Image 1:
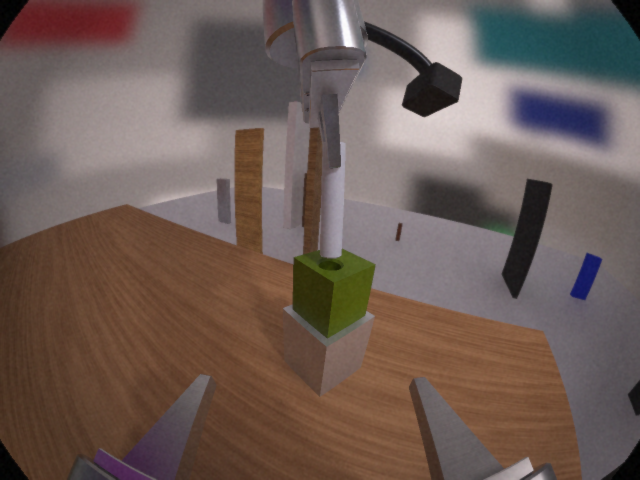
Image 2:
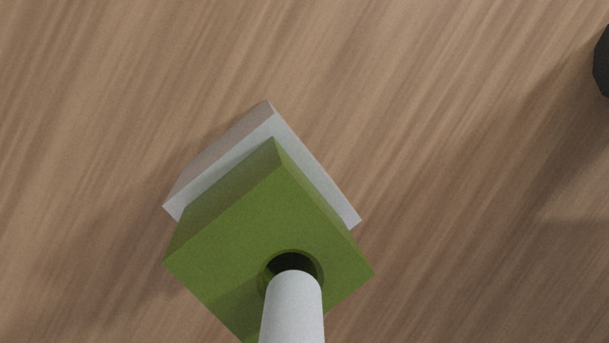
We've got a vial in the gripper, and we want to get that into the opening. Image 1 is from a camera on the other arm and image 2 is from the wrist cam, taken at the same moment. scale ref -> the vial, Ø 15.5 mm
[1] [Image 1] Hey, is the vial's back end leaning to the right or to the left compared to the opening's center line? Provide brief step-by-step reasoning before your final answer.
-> Tip at (330, 255)
50 mm back along its center line: (333, 184)
If it were straight, that would be at (336, 185)
The difference has a component of 4.0 px to the left
At about 1.51 px/mm, that's 4.0 / 1.51 = 2.6 mm
Its back end leans asin(2.6 / 50) = 3° that way, so its tip points to the right
Answer: left

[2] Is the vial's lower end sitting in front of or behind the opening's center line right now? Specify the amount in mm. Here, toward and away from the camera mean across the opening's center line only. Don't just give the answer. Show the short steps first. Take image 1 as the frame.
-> Image 1: tip at (330, 255), opening at (330, 264)
Image 2: tip at (293, 293), opening at (290, 280)
Let g be the gap along the axis, d the offset away from image 1's camera, and s the offset to the right in image 1
s ≈ -0.3 mm
In image 1 it looks 6.1 mm out along the axis: 0.89 g + 0.45 d = 6.1
In image 2 it looks 0.2 mm across the axis (right is positive): -0.96 d + 0.29 s = 0.2
Solving: g = 7.0 mm, d = -0.3 mm
Answer: 0.3 mm in front

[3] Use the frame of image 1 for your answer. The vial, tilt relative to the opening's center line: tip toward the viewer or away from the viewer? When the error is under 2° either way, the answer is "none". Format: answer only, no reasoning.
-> toward
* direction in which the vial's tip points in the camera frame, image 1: [-0.02, 0.97, 0.24]
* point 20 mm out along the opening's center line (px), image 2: (297, 317)
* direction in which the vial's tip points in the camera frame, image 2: [0.00, -0.27, 0.96]
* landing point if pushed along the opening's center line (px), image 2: (291, 281)
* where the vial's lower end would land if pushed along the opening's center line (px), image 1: (329, 264)
